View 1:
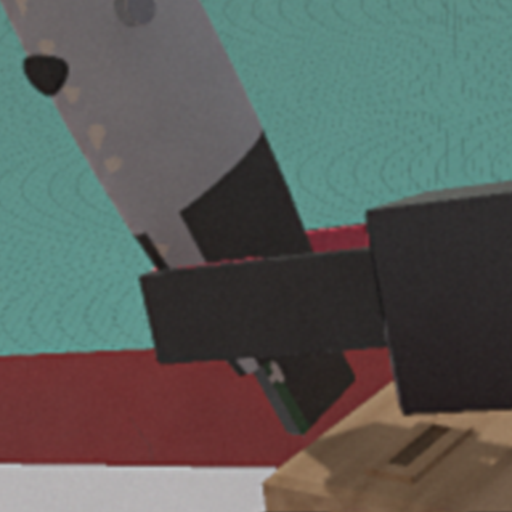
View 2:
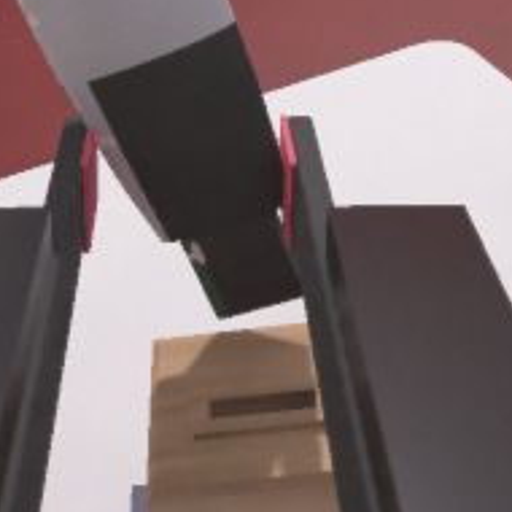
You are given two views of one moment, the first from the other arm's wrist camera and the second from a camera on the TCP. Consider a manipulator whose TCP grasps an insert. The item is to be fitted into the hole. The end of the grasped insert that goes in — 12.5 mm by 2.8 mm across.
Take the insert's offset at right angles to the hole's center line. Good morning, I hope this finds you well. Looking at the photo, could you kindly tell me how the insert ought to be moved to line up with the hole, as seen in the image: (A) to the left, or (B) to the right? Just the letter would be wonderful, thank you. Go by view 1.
B

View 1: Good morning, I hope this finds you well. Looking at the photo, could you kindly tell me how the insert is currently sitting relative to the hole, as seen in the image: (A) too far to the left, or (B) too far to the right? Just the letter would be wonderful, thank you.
A

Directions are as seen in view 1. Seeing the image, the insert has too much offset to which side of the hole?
The left

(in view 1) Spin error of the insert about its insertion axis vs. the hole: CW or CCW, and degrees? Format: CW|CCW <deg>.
CW 11

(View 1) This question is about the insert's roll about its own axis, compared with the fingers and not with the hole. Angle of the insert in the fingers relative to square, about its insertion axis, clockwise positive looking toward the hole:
+16°

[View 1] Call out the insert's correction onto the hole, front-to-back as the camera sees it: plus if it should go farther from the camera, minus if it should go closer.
-9.4 mm

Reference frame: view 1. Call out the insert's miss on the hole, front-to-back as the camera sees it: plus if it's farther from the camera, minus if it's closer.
+9.4 mm

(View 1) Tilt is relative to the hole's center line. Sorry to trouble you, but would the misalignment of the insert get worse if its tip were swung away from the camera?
Yes

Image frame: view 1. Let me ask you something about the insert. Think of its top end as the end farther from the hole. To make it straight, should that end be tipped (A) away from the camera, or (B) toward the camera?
A

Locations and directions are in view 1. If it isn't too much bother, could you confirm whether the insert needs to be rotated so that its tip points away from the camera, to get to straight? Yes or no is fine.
No

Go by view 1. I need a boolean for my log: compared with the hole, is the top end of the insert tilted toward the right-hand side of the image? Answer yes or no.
no
